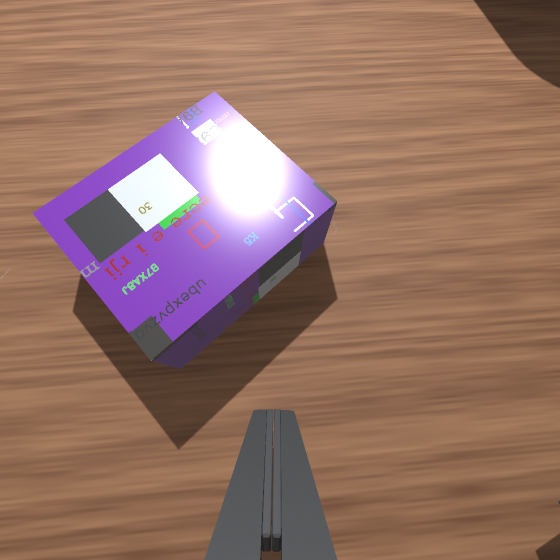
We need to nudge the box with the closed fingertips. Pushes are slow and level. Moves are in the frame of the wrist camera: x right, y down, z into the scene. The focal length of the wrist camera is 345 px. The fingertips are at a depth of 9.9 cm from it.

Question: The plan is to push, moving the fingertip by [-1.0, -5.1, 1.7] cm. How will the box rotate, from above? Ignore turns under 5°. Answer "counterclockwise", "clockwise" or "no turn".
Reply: counterclockwise

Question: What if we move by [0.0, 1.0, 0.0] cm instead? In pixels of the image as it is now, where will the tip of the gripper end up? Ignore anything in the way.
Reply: [273, 451]
